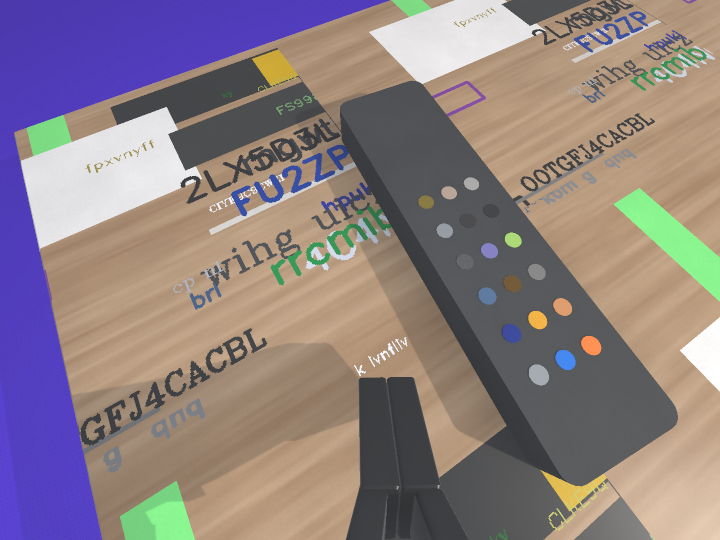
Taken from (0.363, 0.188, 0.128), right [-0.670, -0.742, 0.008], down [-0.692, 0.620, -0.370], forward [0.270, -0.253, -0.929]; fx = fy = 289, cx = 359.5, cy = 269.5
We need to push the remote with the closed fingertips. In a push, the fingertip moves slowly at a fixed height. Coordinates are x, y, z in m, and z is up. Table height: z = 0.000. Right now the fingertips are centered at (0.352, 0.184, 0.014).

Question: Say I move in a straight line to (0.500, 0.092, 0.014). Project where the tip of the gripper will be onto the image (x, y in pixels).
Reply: (322, 76)

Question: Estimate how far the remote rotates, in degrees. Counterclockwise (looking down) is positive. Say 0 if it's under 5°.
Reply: 0

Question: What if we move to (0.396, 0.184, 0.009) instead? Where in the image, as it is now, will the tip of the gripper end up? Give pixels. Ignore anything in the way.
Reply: (311, 314)

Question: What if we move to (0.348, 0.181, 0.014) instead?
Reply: (398, 405)
